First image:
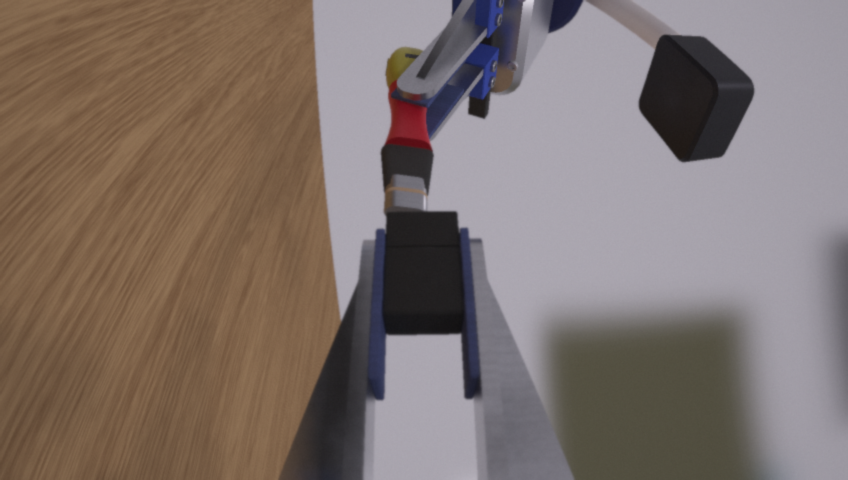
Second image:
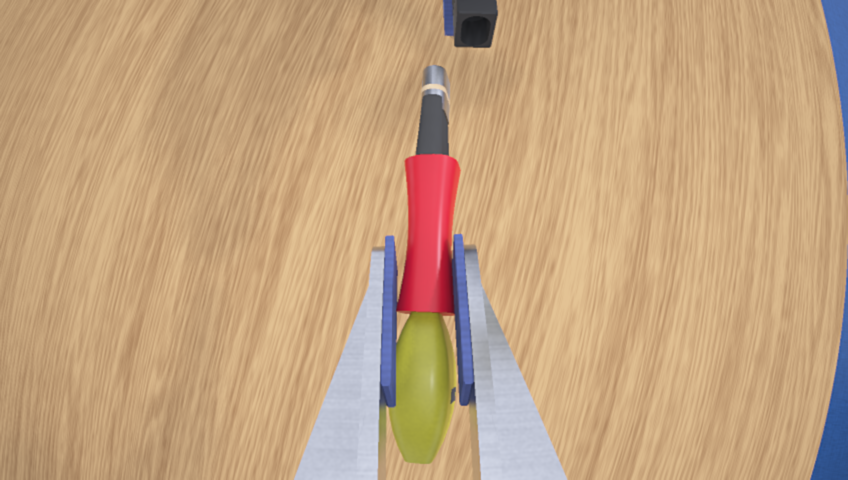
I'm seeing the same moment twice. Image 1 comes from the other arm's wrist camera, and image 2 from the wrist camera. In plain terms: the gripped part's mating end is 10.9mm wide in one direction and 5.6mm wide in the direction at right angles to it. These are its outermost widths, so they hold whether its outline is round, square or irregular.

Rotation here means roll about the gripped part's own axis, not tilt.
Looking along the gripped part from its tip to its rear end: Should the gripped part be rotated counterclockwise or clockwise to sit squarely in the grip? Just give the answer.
Counterclockwise
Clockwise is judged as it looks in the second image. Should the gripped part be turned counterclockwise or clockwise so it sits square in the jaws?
Clockwise
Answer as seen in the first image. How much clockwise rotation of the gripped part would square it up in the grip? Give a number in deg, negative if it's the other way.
-11
